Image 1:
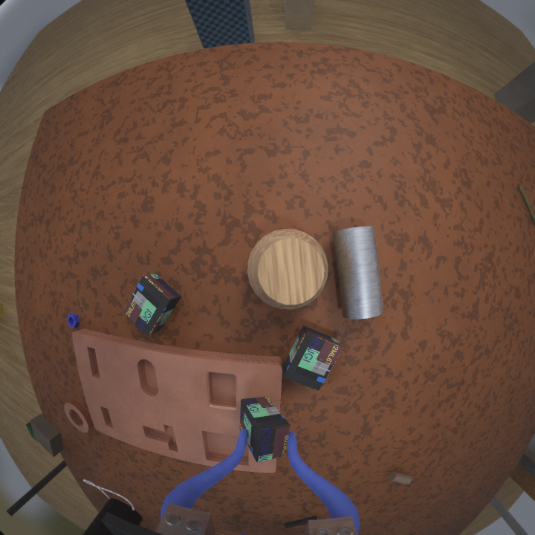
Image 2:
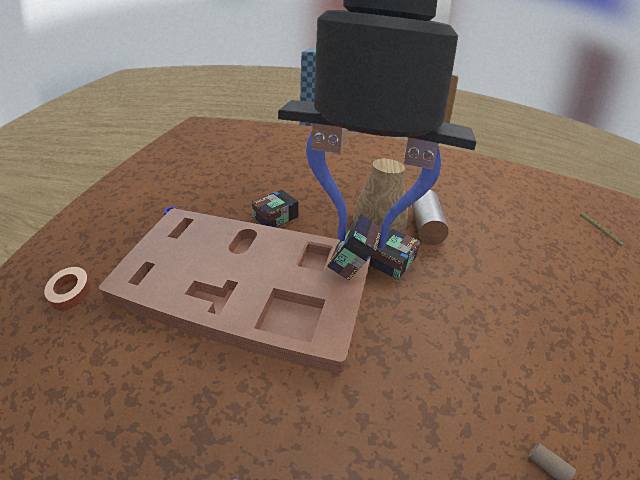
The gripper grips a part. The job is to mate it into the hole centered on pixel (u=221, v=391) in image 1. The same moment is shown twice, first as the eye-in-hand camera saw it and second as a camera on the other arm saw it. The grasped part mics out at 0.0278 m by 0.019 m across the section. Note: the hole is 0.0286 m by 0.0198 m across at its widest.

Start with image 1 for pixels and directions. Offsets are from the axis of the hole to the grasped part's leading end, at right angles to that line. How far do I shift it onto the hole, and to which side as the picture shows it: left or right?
25.7 mm to the left

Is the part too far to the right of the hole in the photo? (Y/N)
Y

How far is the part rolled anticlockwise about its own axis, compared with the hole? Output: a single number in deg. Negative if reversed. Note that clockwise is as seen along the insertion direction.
-3

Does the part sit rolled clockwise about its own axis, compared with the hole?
yes

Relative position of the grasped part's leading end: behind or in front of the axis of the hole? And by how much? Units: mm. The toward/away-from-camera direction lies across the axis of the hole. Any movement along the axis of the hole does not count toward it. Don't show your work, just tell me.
behind, 4.2 mm

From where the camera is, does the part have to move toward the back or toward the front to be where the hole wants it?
front

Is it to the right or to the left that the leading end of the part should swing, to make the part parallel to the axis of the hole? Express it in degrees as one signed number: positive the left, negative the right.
-24

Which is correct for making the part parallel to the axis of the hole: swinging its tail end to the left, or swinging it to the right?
left

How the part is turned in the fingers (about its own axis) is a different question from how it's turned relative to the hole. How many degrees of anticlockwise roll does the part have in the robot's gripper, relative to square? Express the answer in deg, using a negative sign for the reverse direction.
-3
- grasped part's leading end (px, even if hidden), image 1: [253, 413]
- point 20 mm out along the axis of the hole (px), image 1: [214, 406]
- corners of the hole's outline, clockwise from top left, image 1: [207, 373], [234, 376], [235, 408], [209, 405]
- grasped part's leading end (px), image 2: [342, 262]
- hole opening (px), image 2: [315, 255]
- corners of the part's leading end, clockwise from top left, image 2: [337, 245], [357, 257], [348, 280], [327, 267]
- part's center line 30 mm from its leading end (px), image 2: [364, 236]
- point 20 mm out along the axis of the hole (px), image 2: [315, 235]
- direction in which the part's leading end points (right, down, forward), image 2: [-0.45, 0.63, 0.63]
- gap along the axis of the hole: 8.5 mm
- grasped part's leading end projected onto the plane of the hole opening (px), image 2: [341, 270]
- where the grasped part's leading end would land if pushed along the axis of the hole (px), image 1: [254, 406]
